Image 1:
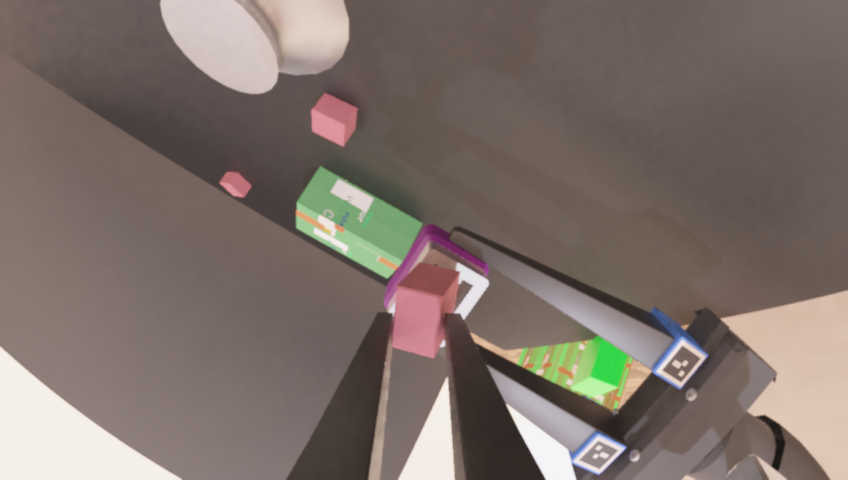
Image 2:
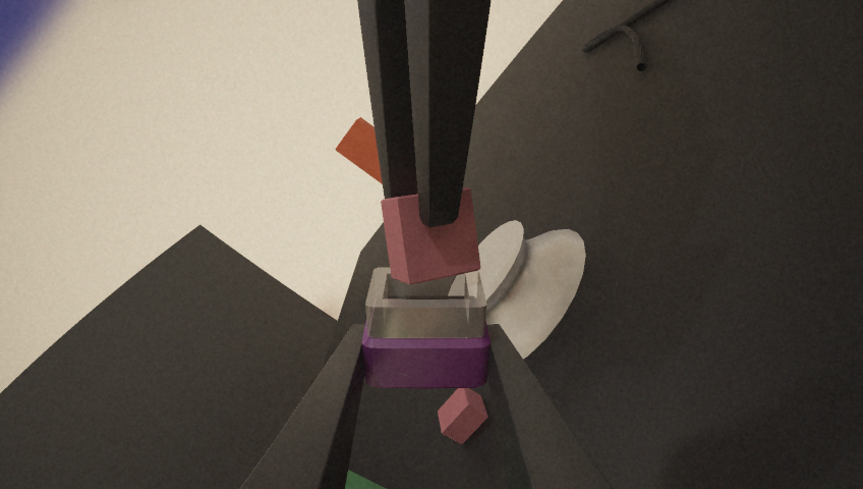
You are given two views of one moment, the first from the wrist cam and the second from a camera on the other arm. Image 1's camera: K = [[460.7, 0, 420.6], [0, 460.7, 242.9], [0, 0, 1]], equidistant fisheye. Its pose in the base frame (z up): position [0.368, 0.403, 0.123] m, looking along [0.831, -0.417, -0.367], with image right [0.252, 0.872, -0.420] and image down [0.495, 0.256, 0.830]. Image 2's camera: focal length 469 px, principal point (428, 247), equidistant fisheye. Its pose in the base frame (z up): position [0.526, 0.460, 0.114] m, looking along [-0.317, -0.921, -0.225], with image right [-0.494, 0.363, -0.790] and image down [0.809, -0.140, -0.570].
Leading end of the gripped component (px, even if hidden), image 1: (436, 294)
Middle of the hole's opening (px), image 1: (436, 300)
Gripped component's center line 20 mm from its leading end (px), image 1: (415, 322)
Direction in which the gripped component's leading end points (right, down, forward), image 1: [0.30, -0.28, 0.91]
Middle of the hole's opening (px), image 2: (426, 285)
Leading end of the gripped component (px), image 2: (435, 275)
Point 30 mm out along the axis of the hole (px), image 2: (426, 165)
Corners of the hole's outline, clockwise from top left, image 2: (387, 273), (465, 273), (469, 299), (382, 299)
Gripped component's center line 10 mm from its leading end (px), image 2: (430, 235)
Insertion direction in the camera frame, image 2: [0.00, 0.93, 0.37]
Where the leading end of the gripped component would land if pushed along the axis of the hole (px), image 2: (435, 282)
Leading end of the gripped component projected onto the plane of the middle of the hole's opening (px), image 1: (435, 291)
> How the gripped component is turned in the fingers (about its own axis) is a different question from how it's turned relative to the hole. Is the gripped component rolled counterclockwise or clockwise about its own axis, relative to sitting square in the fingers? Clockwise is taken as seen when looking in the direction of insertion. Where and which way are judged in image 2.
Clockwise
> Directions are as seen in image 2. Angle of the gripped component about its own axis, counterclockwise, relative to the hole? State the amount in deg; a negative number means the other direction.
24
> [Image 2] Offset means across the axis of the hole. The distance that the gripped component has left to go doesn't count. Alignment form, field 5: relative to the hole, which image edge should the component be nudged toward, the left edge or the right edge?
Left edge
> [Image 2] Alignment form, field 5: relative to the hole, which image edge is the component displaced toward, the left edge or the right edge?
Right edge
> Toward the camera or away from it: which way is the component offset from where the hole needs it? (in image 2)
Away
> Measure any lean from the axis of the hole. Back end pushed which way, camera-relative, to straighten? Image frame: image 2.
Toward the camera.
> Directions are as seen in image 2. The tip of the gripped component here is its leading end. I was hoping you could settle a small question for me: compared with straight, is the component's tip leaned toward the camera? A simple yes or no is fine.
Yes
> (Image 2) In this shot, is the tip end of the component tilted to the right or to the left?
It's tilted to the right.
